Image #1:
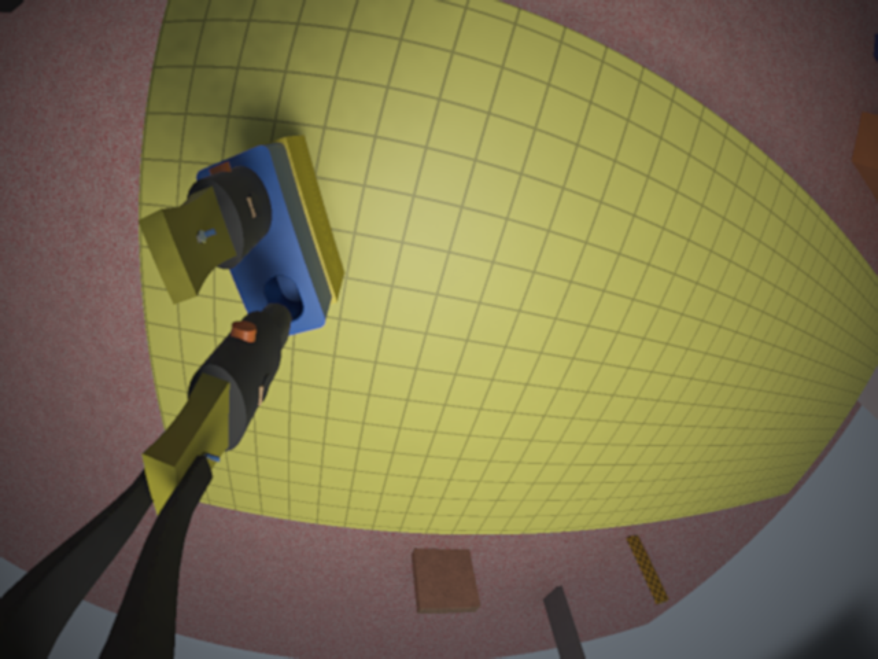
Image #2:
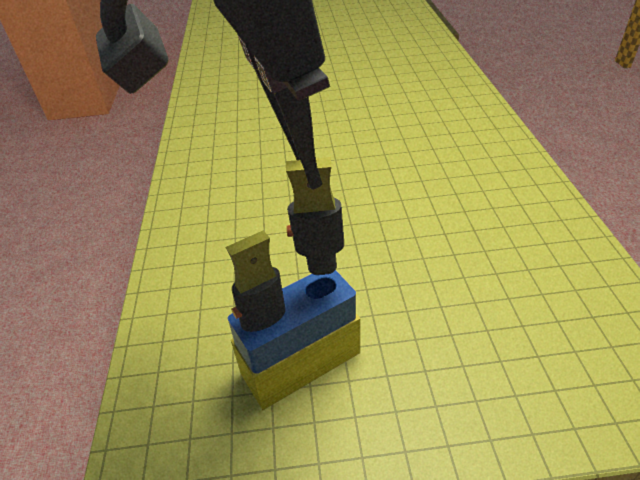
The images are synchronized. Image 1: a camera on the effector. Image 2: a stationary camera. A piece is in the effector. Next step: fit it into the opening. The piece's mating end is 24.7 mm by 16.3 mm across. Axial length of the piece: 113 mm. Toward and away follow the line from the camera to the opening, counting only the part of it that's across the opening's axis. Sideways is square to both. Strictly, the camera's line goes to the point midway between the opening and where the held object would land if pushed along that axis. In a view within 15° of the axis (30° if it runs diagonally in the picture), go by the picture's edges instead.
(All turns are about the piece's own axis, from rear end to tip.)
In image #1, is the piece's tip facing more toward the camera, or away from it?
away
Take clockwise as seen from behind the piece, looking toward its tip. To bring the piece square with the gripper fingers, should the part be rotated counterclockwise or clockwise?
counterclockwise
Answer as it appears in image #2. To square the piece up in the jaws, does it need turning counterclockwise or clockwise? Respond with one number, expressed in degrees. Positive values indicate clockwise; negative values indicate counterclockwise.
-21
